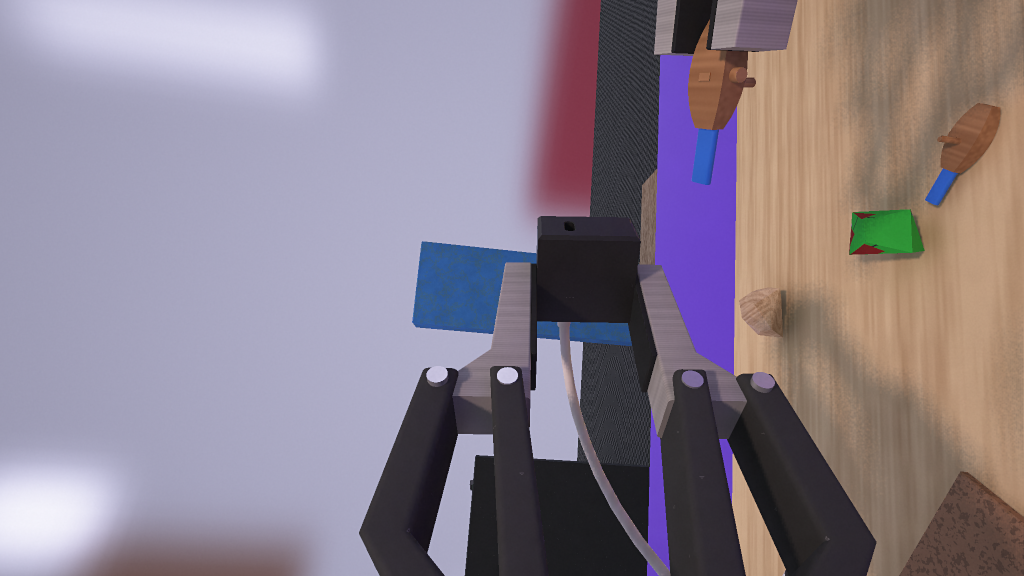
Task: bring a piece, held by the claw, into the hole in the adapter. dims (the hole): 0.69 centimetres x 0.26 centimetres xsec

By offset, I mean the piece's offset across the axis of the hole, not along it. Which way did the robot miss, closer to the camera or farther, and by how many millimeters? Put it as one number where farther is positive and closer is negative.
+9 mm
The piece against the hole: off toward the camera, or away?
away
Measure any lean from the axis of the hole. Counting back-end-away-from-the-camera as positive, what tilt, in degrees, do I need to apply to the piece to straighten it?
-6 degrees
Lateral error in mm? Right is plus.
33 mm
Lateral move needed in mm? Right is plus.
-33 mm
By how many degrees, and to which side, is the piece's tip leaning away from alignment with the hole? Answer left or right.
2 degrees, right
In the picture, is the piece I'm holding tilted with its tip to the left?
No
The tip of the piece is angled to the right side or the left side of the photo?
It is angled to the right side.
